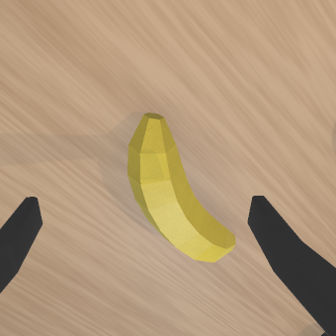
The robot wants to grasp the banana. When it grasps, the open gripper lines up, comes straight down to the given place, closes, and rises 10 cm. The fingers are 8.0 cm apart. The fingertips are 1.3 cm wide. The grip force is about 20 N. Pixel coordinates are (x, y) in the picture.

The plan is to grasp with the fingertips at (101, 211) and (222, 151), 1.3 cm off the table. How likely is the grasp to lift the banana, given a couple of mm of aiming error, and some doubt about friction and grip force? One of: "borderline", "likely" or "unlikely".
borderline
